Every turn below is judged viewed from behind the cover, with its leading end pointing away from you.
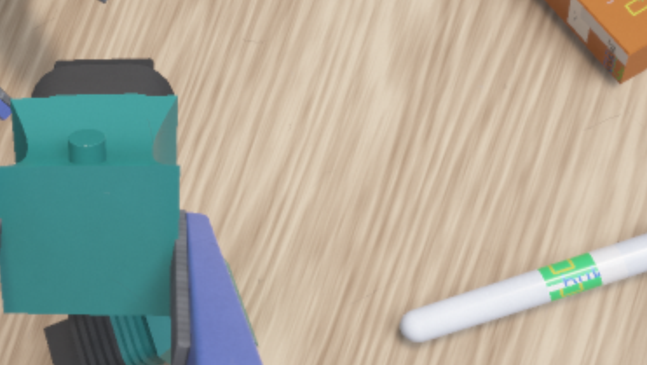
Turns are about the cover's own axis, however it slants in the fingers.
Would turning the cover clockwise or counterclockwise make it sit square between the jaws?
Clockwise
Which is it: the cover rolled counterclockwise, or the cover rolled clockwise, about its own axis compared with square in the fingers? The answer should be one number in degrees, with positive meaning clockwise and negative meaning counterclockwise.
-7.8
